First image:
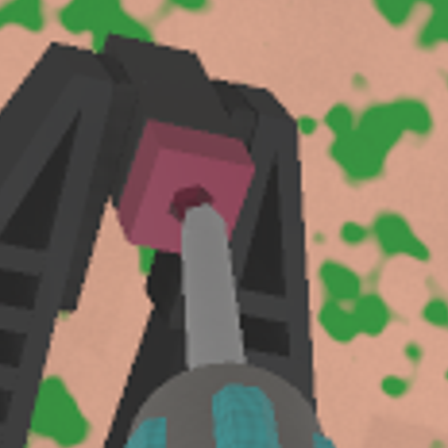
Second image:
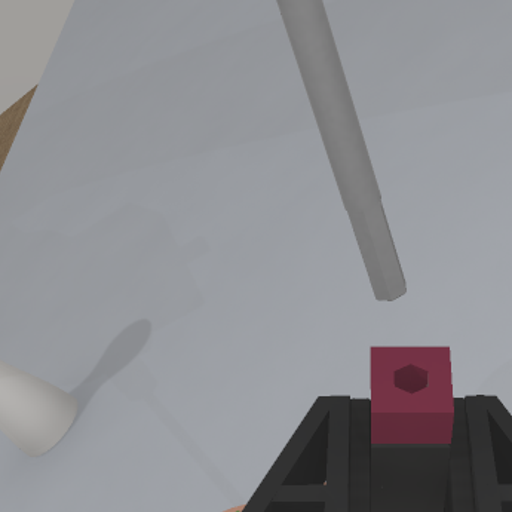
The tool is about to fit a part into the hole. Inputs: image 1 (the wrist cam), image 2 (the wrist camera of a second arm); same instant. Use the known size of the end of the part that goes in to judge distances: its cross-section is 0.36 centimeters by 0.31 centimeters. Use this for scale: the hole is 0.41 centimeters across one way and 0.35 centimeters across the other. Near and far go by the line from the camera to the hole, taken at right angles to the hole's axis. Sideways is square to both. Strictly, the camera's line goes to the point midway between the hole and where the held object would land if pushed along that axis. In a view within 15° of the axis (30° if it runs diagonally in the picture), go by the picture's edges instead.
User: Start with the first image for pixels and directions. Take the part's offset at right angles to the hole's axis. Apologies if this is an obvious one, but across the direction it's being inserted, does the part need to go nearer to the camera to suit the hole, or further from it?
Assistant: further
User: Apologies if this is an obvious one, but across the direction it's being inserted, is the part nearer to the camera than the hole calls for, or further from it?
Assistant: nearer
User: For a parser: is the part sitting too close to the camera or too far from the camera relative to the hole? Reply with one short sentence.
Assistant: It is too close to the camera.
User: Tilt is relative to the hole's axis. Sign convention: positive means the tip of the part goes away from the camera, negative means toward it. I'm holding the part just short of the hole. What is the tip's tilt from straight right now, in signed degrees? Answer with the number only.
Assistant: 21
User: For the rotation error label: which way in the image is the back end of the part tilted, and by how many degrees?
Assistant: Left, 3°
